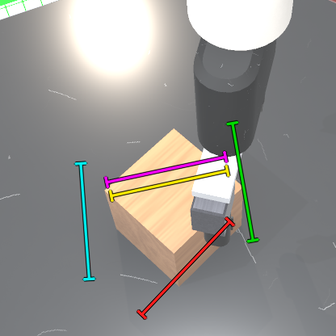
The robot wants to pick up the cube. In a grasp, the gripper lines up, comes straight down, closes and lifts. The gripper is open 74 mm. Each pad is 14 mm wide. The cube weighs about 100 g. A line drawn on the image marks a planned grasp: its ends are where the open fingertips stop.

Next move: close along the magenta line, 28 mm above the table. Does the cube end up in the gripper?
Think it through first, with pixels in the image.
Open fingertips: (106, 182) and (225, 156)
Way in: clear.
The fingers overlap it by 27 mm from their tips.
They meet a corner or a slope.
That's too steep for friction to hold.
Answer: No
